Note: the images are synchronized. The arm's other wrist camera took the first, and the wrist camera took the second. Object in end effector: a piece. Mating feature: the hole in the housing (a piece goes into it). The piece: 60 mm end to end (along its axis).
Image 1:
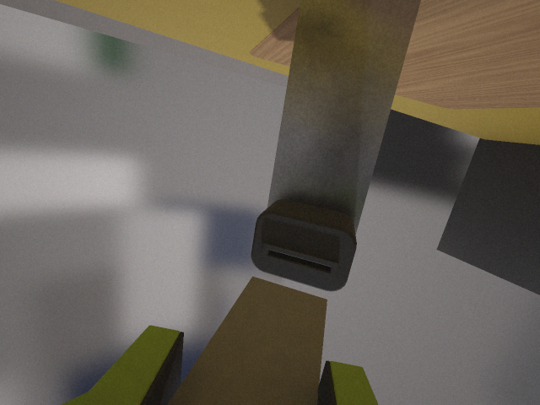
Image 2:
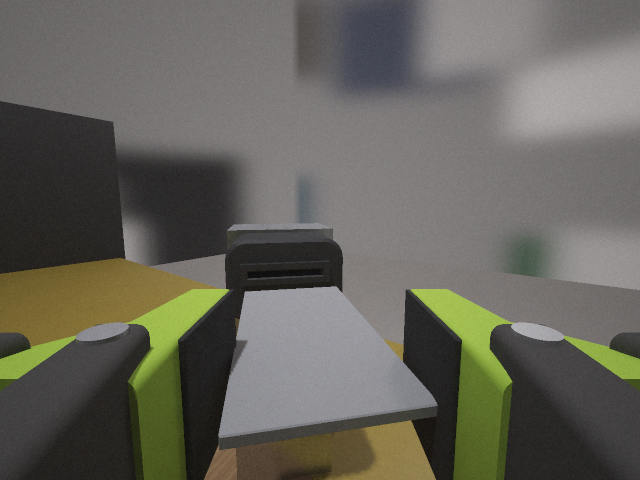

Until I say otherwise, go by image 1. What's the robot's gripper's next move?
It's lined up and straight, so slide it straight in.
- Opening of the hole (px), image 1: (298, 260)
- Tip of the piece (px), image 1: (288, 289)
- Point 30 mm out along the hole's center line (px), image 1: (285, 297)
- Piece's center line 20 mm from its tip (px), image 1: (275, 324)
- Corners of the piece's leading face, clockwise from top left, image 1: (252, 275), (327, 299), (326, 303), (252, 280)
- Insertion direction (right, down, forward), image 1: [0.27, -0.23, 0.93]
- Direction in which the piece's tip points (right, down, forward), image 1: [0.27, -0.23, 0.93]
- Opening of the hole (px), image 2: (286, 273)
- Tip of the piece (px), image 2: (291, 291)
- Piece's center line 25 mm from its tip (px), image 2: (302, 321)
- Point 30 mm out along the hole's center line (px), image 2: (294, 296)
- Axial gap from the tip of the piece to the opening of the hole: 24.7 mm
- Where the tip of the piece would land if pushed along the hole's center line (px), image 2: (286, 273)
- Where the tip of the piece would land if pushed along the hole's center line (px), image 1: (298, 261)
